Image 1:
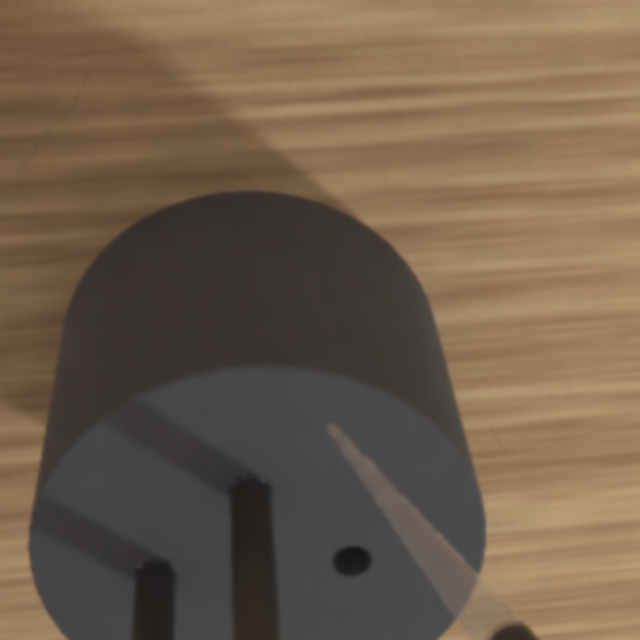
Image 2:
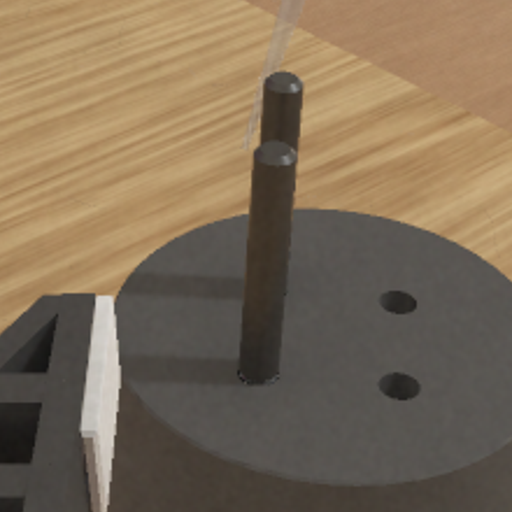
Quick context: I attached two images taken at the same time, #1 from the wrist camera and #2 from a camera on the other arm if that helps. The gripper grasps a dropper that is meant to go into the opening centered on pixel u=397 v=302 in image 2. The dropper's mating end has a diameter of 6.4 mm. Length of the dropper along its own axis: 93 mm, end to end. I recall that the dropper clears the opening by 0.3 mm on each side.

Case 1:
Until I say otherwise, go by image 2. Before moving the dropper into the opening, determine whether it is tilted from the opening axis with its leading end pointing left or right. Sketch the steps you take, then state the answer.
Leading end at [244, 149]
20 mm back along its center line: [276, 50]
If it were straight, that would be at [250, 55]
The difference has a component of 24.2 px right
At about 5.41 px/mm, that's 24.2 / 5.41 = 4.5 mm
Its back end leans asin(4.5 / 20) = 13° that way, so its leading end points left
So: left

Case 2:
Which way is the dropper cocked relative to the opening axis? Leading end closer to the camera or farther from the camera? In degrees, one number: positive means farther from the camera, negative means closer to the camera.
-15

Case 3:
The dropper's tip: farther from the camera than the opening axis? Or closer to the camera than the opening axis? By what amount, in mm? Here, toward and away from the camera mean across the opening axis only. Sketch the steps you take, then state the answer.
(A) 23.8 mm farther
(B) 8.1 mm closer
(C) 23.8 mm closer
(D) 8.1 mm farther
Image 2: leading end at [244, 149], opening at [397, 302]
Image 1: leading end at [330, 426], opening at [351, 561]
Let g be the gap along the axis, d the offset away from image 2's camera, and s the offset to the right in image 2
s ≈ -30.7 mm
In image 2 it looks 24.4 mm out along the axis: 0.81 g + 0.58 d + 0.04 s = 24.4
In image 1 it looks -19.7 mm out along the axis: 0.66 g - 0.47 d + 0.59 s = -19.7
Solving: g = 14.6 mm, d = 23.8 mm
So: A

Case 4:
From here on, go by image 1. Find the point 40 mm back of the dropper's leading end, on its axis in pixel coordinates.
[463, 591]

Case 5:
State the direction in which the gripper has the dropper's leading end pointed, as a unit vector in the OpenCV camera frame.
[-0.49, -0.55, 0.68]

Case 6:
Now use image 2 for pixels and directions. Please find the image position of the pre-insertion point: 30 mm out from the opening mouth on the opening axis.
[416, 158]

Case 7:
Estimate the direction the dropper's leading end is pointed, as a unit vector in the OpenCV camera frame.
[-0.30, 0.93, 0.22]

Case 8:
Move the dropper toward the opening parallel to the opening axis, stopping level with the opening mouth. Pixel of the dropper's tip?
[240, 213]

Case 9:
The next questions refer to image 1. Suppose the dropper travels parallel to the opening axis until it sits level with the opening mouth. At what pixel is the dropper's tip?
[323, 372]

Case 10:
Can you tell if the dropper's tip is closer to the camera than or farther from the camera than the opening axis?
closer

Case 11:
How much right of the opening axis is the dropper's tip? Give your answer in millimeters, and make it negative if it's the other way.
-0.6
